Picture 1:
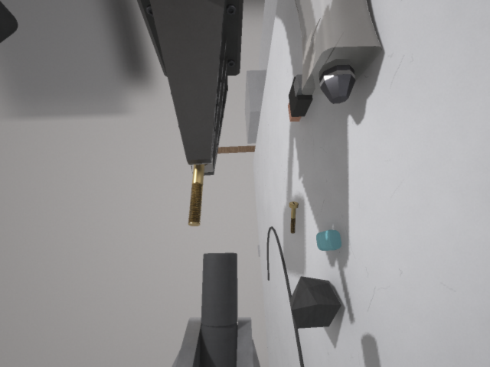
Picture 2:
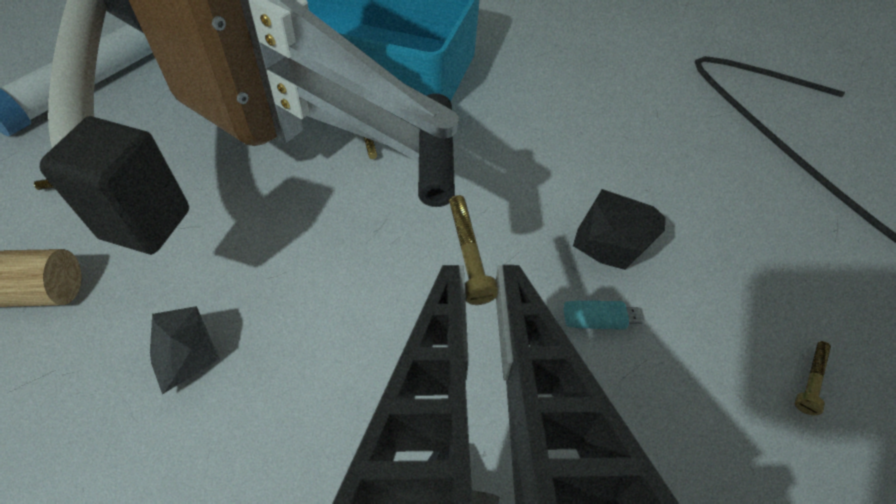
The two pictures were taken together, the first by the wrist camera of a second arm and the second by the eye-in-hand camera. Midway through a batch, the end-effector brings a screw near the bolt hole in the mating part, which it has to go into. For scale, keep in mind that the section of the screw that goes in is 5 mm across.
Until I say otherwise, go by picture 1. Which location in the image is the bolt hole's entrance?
(220, 253)

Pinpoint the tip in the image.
(194, 224)

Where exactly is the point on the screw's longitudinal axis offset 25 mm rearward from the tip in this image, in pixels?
(198, 171)

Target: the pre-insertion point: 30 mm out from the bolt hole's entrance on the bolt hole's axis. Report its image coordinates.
(221, 176)

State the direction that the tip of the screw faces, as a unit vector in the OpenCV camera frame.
[0.01, 0.89, -0.45]

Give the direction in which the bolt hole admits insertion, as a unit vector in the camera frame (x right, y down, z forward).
[0.02, 0.96, -0.29]

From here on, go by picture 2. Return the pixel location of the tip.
(456, 199)

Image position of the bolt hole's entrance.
(436, 195)

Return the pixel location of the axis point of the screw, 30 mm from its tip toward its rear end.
(478, 283)

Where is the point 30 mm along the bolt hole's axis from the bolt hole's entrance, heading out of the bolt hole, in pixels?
(437, 270)

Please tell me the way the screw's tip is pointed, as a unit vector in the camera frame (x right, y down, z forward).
[-0.19, -0.81, 0.55]

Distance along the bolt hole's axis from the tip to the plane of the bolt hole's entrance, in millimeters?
11.4 mm

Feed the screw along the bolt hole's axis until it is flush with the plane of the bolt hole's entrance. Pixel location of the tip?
(455, 172)

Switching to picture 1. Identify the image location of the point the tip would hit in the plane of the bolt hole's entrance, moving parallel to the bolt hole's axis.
(192, 254)

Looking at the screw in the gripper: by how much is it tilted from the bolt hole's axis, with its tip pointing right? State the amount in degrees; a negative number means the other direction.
-2

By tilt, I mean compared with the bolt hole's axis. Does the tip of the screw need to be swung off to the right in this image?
Yes.

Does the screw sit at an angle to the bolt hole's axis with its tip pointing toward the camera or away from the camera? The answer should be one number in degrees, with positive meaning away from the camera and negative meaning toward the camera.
-10

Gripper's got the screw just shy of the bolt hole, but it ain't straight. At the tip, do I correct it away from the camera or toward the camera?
Away

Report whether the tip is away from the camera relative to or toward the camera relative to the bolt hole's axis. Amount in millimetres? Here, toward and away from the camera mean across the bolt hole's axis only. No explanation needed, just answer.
Away, 7.2 mm

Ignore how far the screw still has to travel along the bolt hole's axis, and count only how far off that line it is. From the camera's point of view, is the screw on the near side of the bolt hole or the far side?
The far side.

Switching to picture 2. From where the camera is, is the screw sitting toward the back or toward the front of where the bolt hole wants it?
front

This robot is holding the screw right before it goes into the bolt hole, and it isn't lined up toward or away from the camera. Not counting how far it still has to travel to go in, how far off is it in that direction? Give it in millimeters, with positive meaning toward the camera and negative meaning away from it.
+10.8 mm
